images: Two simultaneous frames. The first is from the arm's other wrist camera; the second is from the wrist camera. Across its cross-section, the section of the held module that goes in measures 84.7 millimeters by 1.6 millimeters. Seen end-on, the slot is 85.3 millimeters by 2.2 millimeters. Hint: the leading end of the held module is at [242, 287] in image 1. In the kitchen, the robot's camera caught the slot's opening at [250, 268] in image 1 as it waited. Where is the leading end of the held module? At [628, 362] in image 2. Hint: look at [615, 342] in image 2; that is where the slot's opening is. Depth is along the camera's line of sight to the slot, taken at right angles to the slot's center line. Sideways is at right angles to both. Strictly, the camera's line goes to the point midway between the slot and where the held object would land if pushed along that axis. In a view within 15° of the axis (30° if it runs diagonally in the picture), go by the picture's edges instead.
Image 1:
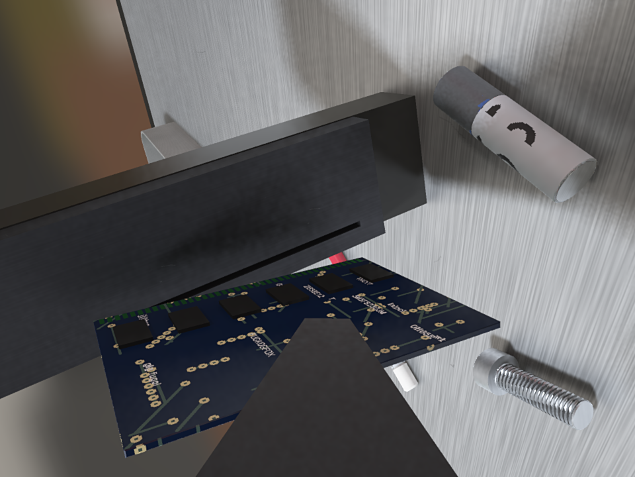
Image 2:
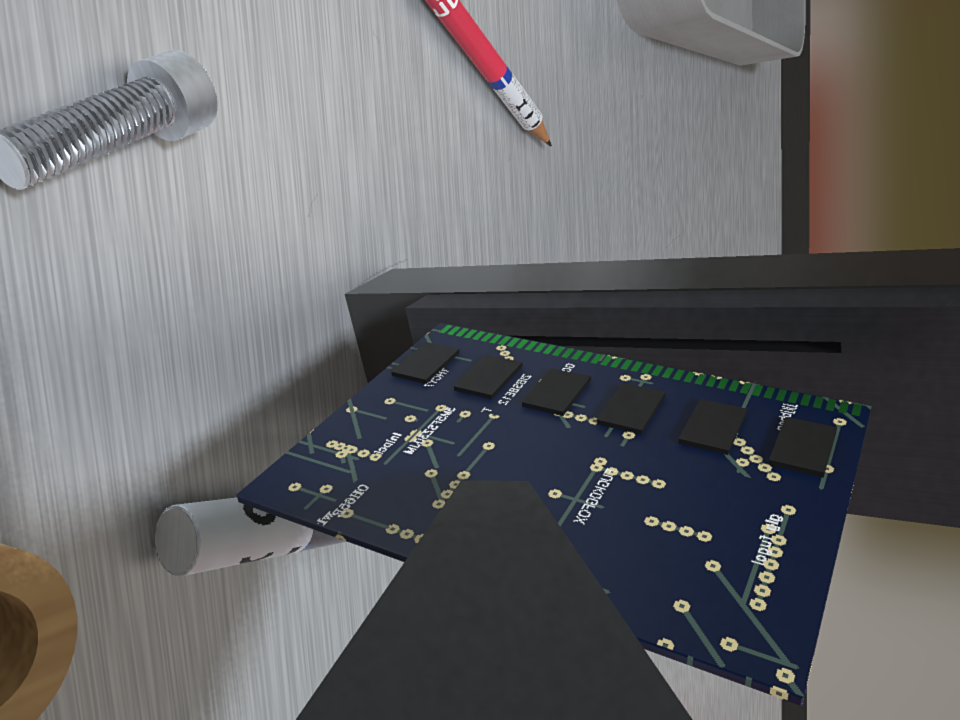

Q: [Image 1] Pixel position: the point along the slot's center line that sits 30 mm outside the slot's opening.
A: [290, 305]
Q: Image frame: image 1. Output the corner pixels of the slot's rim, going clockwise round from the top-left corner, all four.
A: [122, 318], [356, 222], [357, 227], [125, 324]
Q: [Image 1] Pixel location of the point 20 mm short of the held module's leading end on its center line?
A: [267, 309]
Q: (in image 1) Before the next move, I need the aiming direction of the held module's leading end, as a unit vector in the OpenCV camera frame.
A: [-0.45, -0.21, 0.87]
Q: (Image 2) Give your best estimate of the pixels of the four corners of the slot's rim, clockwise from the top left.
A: [449, 334], [832, 341], [832, 352], [451, 343]
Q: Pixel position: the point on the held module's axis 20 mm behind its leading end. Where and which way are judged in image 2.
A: [588, 417]
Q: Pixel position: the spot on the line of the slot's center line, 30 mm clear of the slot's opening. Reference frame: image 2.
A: [552, 406]
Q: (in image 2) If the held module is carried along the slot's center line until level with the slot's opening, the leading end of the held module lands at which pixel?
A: [646, 343]
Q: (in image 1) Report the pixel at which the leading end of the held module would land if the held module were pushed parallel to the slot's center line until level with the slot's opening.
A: [231, 276]
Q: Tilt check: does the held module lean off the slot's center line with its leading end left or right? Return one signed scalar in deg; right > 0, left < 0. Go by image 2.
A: -4
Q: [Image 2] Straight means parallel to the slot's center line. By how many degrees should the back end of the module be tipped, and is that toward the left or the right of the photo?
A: 4°, toward the left.
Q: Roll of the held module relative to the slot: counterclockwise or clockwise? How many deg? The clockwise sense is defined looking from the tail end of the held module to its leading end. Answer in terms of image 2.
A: 10° clockwise
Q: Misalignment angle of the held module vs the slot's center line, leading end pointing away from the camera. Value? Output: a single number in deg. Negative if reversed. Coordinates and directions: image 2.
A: -3
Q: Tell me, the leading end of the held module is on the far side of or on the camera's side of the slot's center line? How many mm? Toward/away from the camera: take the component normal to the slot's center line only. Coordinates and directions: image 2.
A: 5 mm to the camera's side
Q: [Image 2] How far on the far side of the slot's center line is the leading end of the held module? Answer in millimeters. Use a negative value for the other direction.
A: -5
